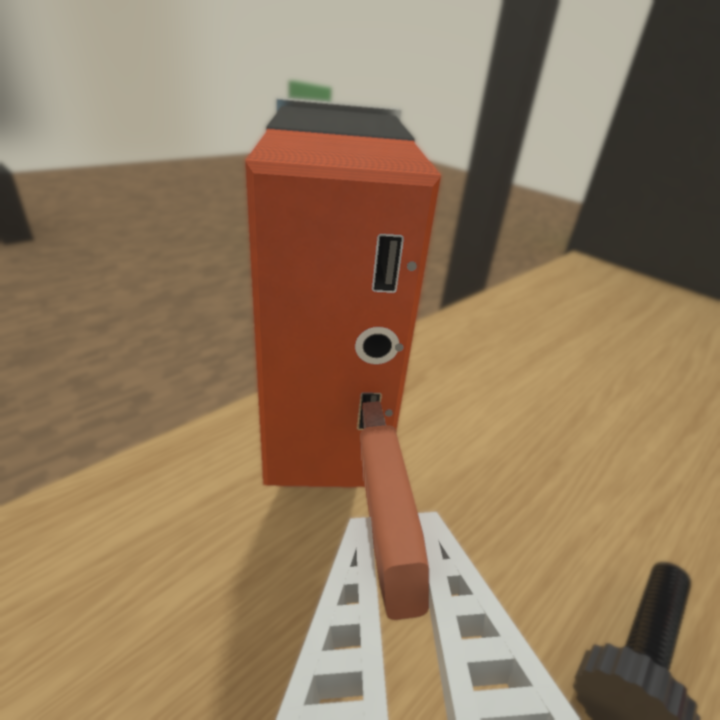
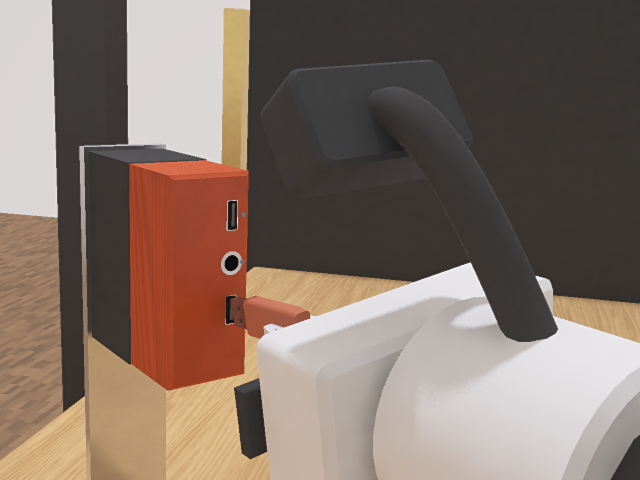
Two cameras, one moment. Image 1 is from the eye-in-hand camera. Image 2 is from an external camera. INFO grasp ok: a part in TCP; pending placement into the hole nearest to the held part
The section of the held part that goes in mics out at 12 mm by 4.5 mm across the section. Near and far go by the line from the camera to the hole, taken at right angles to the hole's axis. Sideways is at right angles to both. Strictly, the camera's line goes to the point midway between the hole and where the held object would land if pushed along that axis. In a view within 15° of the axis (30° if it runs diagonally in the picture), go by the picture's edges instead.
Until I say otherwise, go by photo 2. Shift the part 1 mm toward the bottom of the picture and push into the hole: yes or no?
No. Tilt the part's rear end 6° toward the bottom of the picture, pivoting on its leading end. Roll it 8° clockwise, as seen from its rear end. Then make that move, and push it straight in.
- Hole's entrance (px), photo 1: (369, 411)
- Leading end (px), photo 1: (372, 421)
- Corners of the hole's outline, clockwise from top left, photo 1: (362, 393), (380, 393), (375, 429), (358, 428)
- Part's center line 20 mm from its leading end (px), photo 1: (383, 477)
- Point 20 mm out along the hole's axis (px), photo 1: (375, 470)
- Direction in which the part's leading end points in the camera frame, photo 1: [-0.10, -0.49, 0.87]
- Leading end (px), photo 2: (236, 311)
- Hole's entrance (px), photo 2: (230, 309)
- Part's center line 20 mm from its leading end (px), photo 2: (264, 318)
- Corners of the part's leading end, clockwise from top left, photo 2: (230, 299), (239, 296), (243, 322), (234, 326)
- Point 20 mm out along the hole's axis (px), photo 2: (255, 322)
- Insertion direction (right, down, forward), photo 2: [-0.59, -0.19, 0.78]
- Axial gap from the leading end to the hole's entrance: 4 mm
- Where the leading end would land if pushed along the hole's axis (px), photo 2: (231, 308)
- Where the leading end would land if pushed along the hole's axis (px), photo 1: (371, 410)
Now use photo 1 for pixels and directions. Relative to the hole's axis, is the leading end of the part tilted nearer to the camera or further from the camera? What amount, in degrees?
5° further
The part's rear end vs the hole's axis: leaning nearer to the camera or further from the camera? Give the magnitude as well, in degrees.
5° nearer
